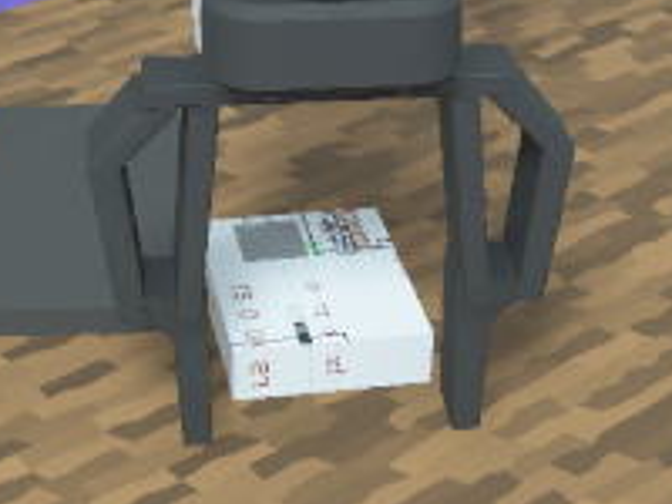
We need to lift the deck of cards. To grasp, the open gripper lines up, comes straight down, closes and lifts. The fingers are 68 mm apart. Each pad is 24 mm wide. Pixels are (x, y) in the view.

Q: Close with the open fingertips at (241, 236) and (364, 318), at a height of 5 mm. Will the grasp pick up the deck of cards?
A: No
